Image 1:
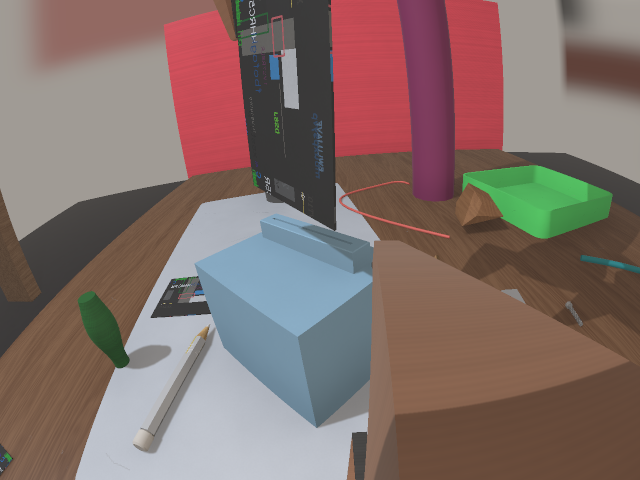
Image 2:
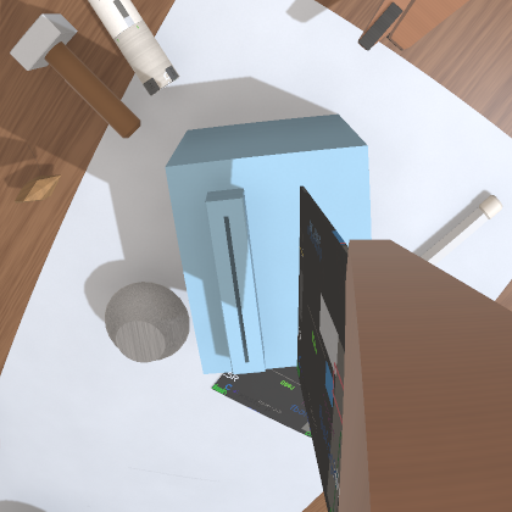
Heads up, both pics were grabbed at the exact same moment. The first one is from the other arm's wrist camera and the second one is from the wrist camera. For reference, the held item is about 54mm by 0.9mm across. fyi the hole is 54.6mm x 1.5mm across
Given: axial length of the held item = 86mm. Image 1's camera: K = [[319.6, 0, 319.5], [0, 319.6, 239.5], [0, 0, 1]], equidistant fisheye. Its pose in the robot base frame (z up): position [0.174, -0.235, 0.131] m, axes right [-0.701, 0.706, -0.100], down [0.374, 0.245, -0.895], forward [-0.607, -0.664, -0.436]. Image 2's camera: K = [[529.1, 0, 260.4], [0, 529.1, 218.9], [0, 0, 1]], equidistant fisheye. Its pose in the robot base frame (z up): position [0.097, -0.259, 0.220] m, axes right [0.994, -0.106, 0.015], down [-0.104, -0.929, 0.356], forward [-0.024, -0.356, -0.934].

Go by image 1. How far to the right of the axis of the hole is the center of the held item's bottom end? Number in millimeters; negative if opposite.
-6.8
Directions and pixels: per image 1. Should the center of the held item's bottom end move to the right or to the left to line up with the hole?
right
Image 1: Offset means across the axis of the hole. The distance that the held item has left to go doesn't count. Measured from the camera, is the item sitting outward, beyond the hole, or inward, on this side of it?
Inward
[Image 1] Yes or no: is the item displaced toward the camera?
Yes
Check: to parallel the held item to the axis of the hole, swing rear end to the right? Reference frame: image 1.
no
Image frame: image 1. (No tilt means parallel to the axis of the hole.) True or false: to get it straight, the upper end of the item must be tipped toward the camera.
False
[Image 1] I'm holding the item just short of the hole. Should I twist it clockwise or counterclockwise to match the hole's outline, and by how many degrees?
Counterclockwise, 6 degrees.
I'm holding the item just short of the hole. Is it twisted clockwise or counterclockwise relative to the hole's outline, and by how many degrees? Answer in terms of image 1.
Clockwise, 6 degrees.
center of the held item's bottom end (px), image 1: (288, 204)
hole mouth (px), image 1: (307, 229)
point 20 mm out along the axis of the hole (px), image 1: (302, 189)
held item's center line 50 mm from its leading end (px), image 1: (277, 71)
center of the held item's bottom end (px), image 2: (300, 283)
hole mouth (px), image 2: (237, 294)
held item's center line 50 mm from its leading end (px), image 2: (330, 373)
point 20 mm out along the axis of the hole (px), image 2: (235, 328)
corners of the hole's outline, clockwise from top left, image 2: (224, 219), (228, 218), (248, 360), (244, 360)
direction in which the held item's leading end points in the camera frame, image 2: [-0.04, -0.23, 0.97]
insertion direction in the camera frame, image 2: [-0.02, -0.36, 0.93]
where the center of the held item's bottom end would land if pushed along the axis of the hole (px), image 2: (294, 250)
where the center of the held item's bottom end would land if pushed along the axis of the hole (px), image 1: (295, 253)
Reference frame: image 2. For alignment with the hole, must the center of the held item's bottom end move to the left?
yes
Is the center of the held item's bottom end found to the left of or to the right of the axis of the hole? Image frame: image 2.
right
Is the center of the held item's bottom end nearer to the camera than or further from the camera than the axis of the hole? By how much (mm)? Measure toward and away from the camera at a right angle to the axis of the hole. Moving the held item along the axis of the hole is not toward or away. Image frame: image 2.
nearer, 14.6 mm
